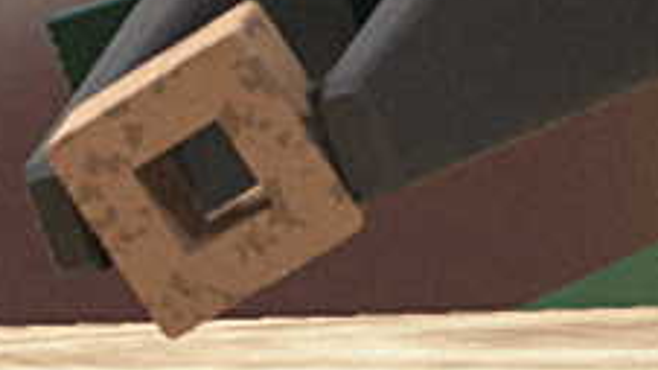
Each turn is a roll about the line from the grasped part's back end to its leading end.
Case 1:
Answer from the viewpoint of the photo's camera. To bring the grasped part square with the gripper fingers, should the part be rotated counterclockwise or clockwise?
clockwise

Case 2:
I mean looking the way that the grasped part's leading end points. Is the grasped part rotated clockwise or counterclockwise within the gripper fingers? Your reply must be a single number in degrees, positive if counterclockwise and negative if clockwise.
-13.0

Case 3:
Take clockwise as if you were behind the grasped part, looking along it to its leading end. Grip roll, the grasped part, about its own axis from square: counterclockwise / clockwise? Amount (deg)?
clockwise, 13.0 degrees

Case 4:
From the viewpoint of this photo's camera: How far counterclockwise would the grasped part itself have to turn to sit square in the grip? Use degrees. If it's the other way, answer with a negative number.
-13.0
